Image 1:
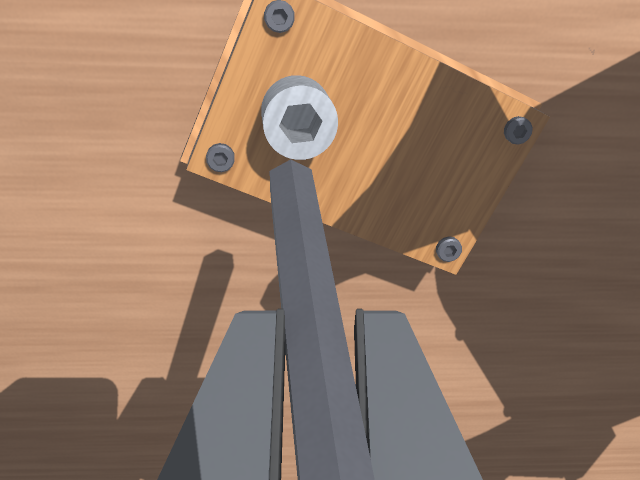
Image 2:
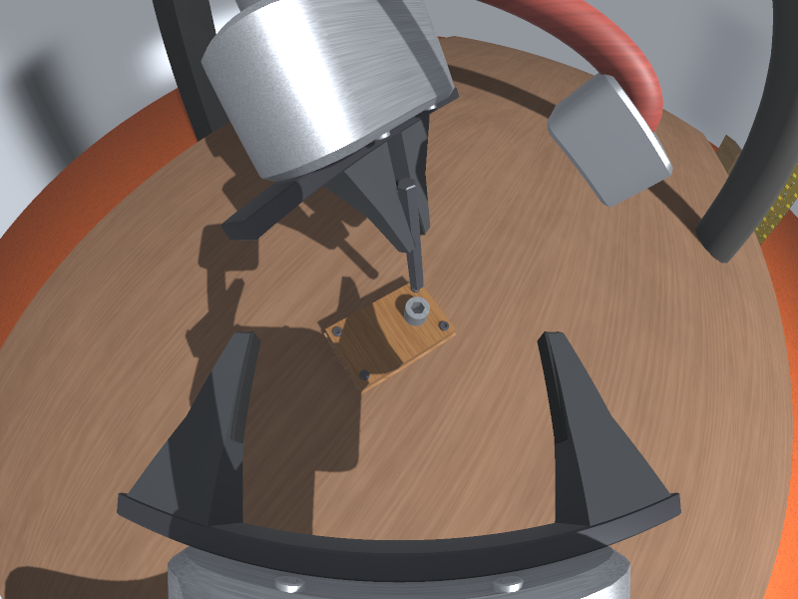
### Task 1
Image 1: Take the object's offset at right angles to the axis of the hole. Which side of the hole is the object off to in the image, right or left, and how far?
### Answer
Left, 4.6 mm
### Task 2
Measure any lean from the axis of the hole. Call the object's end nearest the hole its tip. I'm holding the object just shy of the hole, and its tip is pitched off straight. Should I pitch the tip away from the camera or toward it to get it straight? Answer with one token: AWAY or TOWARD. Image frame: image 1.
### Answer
AWAY
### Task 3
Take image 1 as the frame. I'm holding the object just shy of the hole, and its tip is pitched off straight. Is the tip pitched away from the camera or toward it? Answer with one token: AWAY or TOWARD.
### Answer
TOWARD
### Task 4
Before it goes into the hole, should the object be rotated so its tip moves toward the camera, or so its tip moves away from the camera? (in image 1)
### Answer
It should be rotated so its tip moves away from the camera.
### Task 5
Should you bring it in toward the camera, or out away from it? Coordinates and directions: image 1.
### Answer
In toward the camera
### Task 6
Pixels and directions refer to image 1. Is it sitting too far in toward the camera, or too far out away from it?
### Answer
Too far out away from it
